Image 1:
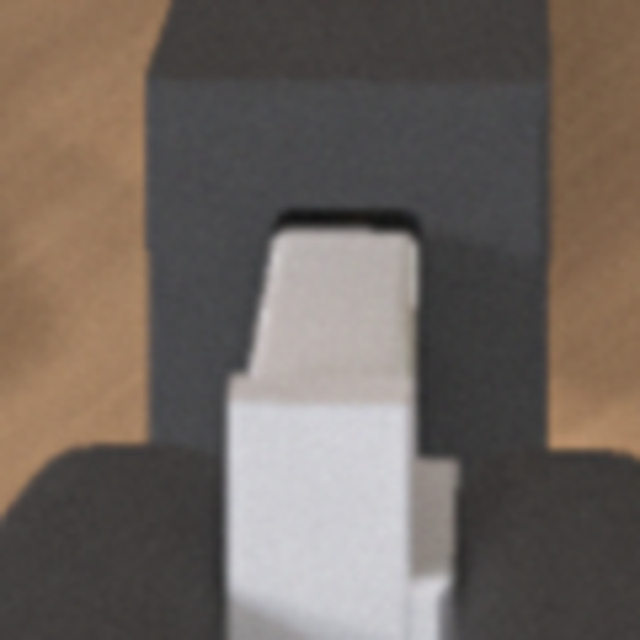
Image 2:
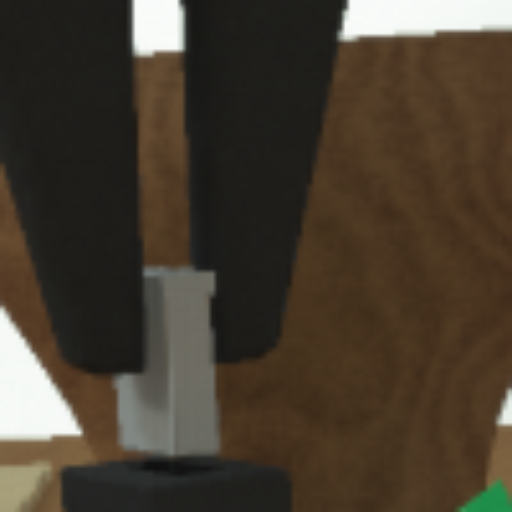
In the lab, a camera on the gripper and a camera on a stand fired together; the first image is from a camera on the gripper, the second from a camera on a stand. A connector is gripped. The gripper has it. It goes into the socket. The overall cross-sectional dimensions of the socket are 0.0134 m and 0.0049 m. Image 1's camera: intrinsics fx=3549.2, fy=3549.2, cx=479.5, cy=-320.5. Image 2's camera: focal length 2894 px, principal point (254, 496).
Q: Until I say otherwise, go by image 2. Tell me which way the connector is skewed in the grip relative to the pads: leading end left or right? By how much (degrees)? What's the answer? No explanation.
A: 0.0 degrees

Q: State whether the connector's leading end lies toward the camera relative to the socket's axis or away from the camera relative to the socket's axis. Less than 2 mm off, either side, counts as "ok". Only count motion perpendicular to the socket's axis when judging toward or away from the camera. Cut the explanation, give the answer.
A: ok

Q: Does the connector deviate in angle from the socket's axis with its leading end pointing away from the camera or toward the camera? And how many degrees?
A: 0.0 degrees

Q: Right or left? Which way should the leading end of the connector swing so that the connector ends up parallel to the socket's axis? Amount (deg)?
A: 0.0 degrees

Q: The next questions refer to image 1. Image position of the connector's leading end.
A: (345, 419)

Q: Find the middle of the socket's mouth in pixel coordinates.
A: (347, 402)

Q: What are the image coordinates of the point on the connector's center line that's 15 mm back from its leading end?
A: (321, 629)

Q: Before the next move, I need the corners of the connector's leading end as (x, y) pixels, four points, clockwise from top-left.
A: (275, 229), (415, 230), (414, 606), (277, 605)

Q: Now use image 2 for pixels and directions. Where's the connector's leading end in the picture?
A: (170, 451)

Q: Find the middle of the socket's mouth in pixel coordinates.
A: (171, 467)

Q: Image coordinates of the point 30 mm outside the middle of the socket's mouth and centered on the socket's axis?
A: (145, 133)

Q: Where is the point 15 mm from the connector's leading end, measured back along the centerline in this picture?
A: (156, 285)

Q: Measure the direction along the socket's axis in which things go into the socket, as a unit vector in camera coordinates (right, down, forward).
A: [0.07, 0.99, 0.12]

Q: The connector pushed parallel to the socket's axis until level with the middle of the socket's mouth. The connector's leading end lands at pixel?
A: (171, 467)

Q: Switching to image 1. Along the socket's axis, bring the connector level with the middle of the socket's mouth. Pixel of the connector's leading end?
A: (347, 402)

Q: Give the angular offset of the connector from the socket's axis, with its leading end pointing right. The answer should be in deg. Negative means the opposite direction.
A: 0.0
